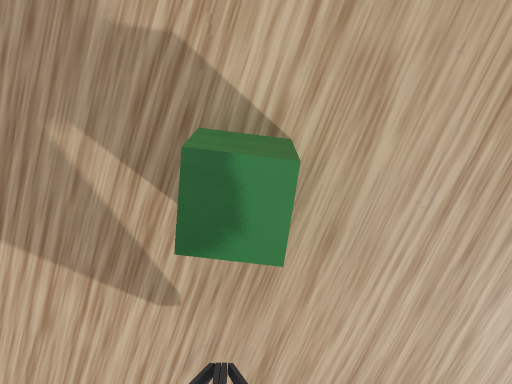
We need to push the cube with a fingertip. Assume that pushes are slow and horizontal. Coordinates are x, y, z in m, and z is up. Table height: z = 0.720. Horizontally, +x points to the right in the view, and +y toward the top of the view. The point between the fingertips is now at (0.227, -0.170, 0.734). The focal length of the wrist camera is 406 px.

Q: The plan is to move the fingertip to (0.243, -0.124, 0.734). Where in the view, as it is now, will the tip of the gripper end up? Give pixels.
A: (281, 215)

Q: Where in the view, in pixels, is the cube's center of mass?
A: (237, 192)

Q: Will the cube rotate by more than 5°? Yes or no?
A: Yes

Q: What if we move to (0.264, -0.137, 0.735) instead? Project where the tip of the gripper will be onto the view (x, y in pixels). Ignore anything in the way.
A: (365, 266)
